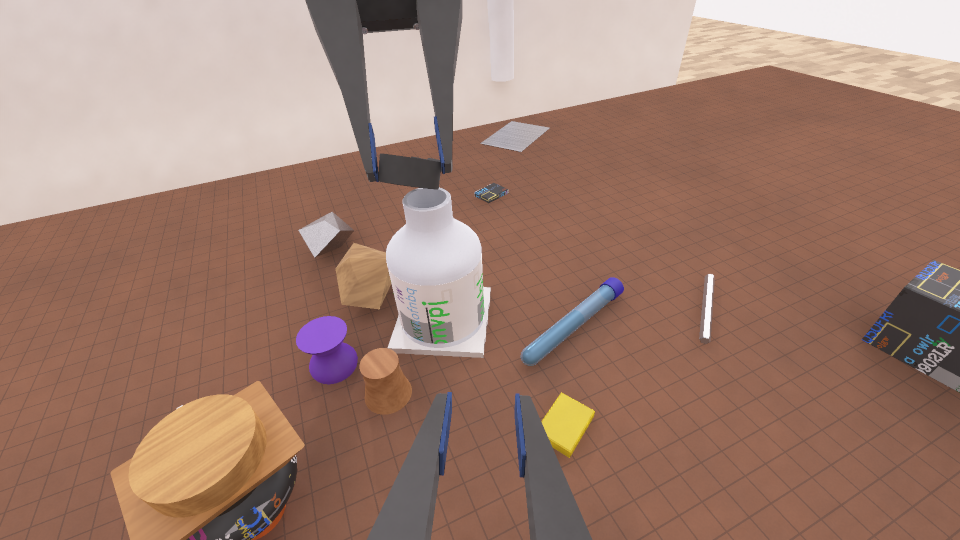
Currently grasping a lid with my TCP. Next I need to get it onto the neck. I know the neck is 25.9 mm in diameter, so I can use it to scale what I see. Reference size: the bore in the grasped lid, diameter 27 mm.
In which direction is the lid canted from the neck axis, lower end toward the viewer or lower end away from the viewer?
Toward

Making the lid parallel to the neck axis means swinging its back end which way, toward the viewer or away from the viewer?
Toward

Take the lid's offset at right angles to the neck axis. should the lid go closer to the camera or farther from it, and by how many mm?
farther from the camera, 2 mm

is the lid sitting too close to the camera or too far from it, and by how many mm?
too close to the camera, 2 mm

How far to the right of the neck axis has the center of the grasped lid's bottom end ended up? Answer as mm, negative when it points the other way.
-8

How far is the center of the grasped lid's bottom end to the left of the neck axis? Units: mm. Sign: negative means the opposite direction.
8
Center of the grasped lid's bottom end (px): (408, 185)
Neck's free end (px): (426, 197)
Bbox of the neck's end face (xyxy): [403, 186, 449, 209]
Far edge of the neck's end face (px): (424, 186)
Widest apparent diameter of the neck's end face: 47 px
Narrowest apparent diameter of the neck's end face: 23 px
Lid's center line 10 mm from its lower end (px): (410, 165)
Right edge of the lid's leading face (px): (438, 189)
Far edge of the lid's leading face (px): (405, 183)
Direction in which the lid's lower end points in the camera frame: [-0.14, 0.96, 0.22]
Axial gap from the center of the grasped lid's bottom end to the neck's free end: 10 mm
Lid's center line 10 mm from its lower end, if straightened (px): (405, 166)
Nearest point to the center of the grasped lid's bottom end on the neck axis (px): (424, 181)
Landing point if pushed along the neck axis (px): (411, 201)
